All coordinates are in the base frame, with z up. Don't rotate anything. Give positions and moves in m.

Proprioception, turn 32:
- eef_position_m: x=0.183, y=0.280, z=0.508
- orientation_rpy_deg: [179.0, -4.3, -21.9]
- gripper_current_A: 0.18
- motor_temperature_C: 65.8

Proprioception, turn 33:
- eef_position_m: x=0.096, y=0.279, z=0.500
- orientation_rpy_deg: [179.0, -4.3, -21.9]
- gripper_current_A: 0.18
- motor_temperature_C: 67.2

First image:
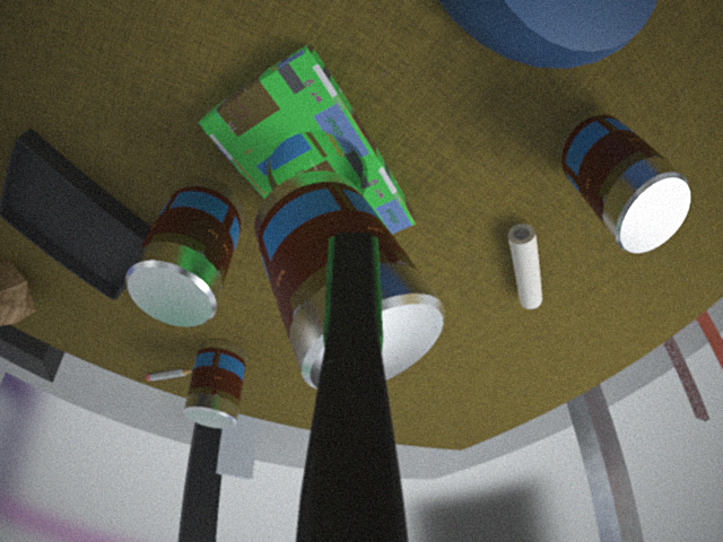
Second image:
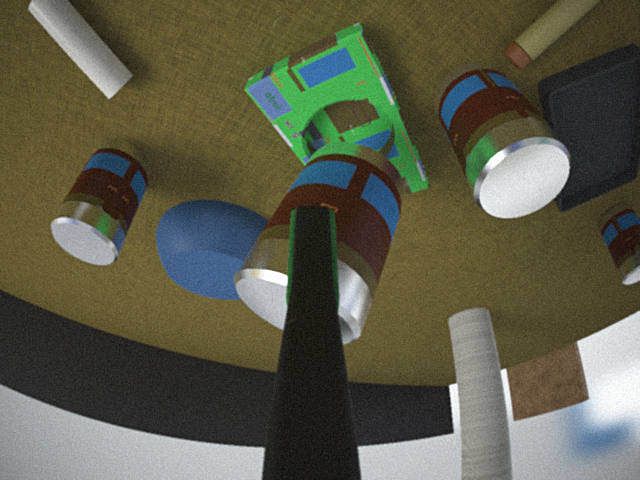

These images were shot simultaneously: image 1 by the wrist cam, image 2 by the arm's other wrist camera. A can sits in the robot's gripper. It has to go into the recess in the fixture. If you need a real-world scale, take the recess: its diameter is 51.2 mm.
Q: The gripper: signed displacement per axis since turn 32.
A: x=-0.087, y=-0.001, z=-0.008

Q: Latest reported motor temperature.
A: 67.2 C

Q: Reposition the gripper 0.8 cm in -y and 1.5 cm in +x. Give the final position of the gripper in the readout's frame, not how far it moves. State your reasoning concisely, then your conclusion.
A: Now at x=0.096, y=0.279, z=0.500
Move by x=0.015, y=-0.008, z=0.000
x: 0.096 + 0.015 = 0.111
y: 0.279 - 0.008 = 0.271
z: 0.500 + 0.000 = 0.500
Final answer: x=0.111, y=0.271, z=0.500

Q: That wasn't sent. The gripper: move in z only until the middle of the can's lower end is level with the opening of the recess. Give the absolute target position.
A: x=0.096, y=0.279, z=0.465
